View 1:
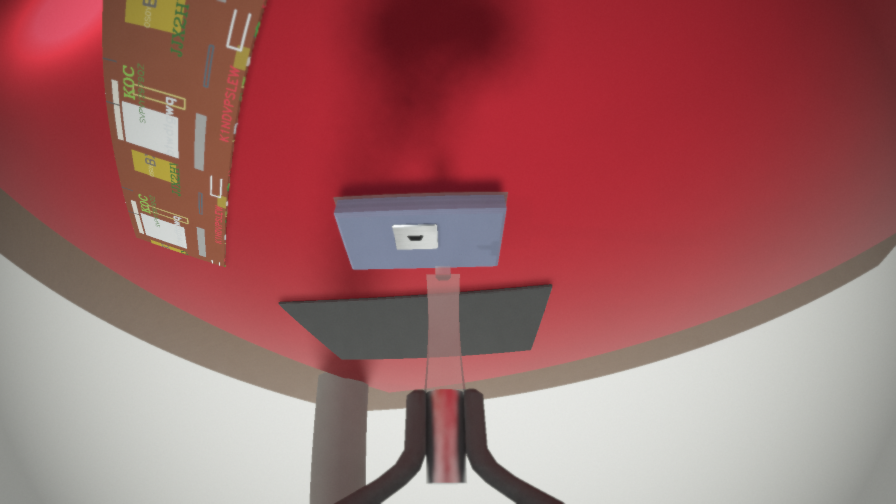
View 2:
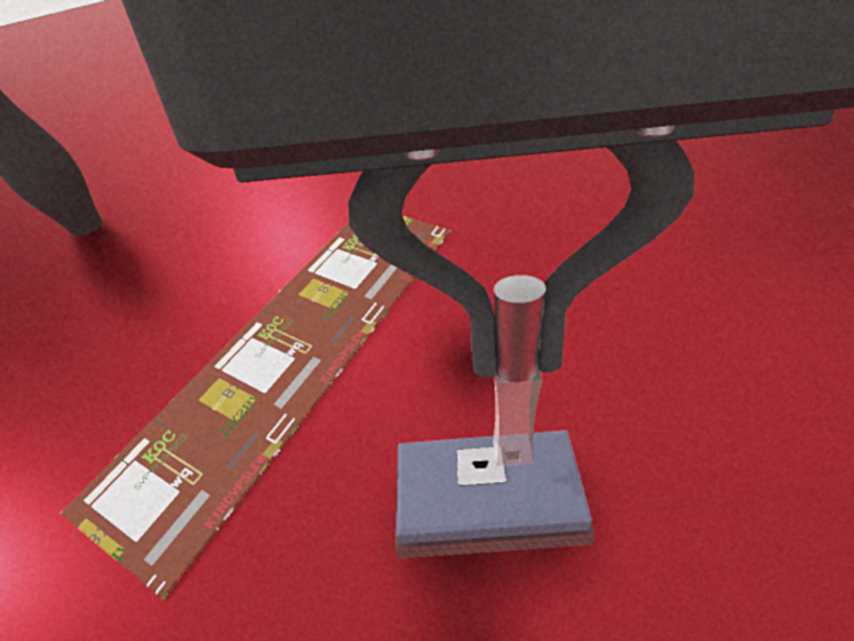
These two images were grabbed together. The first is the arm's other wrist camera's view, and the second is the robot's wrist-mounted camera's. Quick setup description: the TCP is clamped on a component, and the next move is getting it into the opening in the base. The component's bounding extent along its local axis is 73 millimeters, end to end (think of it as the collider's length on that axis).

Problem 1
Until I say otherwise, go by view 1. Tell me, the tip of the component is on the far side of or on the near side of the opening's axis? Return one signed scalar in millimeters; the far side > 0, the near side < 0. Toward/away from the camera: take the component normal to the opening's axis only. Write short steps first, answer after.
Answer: View 1: tip at (443, 267), opening at (415, 238)
View 2: tip at (512, 462), opening at (480, 464)
Let g be the gap along the axis, d the offset away from view 1's camera, and s the offset to the right in view 1
s ≈ 10.1 mm
In view 1 it looks 10.2 mm out along the axis: 0.73 g + 0.68 d - 0.04 s = 10.2
In view 2 it looks 0.5 mm out along the axis: 0.47 g - 0.88 d + 0.02 s = 0.5
Solving: g = 9.9 mm, d = 5.0 mm
Answer: +5.0
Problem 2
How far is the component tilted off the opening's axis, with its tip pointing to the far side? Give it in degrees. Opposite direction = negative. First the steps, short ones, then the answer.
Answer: Tip at (443, 267)
50 mm back along its center line: (445, 403)
If it were straight, that would be at (446, 404)
The difference has a component of 0.6 px to the near side
At about 0.92 px/mm, that's 0.6 / 0.92 = 0.7 mm
Its back end leans asin(0.7 / 50) = 1° that way, so its tip points to the far side
Answer: +1
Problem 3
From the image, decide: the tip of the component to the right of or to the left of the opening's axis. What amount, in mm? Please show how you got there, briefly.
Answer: Tip at (443, 267), opening at (415, 238)
Gap along the axis ≈ 9.9 mm
Pushed straight in, it lands at (442, 247)
Its miss has a component of 27.1 px right
Scale that way ≈ 2.67 px/mm
Offset = 27.1 / 2.67 = 10.1 mm
Answer: 10.1 mm right
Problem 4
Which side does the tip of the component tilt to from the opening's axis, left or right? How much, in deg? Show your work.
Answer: Tip at (443, 267)
50 mm back along its center line: (445, 403)
If it were straight, that would be at (446, 404)
The difference has a component of 1.4 px left
At about 3.49 px/mm, that's 1.4 / 3.49 = 0.4 mm
Its back end leans asin(0.4 / 50) = 0° that way
Answer: 0 degrees
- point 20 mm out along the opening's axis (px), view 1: (413, 282)
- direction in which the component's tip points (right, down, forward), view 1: [-0.02, -0.75, 0.66]
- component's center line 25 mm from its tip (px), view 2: (514, 418)
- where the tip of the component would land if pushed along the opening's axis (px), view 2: (511, 477)
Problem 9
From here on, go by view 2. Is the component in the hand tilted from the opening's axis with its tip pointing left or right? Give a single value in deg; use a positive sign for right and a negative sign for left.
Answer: +1
